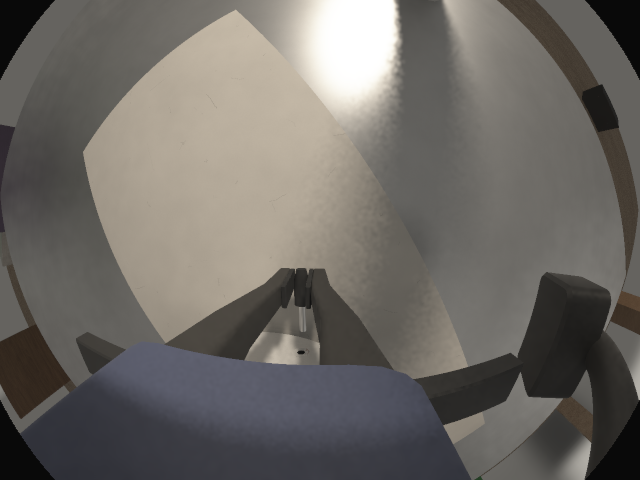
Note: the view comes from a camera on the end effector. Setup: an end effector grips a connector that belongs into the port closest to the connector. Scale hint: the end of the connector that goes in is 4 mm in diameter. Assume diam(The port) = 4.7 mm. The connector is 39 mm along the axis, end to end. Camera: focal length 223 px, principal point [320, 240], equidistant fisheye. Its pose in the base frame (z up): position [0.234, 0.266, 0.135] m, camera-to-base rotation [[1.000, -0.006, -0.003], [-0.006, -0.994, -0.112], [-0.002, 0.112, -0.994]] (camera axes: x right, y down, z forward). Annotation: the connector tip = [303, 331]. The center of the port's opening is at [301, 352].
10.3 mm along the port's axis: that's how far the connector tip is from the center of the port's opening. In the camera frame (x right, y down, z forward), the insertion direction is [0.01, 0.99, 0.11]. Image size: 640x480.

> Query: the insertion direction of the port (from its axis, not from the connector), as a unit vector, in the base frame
[0.00, -1.00, 0.00]
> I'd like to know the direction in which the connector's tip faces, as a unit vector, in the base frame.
[0.00, -1.00, 0.00]
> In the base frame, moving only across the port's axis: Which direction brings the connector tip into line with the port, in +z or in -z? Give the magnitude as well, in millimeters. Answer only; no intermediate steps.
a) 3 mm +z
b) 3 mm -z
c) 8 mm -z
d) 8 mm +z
d
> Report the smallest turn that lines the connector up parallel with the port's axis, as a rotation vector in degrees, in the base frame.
[0, 0, 0]
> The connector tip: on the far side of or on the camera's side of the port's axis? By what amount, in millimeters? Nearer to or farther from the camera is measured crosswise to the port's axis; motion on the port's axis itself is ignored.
Far side, 8 mm
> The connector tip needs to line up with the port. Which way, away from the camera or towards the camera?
Towards
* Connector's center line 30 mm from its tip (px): [301, 284]
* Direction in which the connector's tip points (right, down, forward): [0.00, 0.99, 0.11]
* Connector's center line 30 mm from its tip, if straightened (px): [301, 284]
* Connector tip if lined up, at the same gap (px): [300, 338]
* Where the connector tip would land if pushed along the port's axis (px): [303, 345]
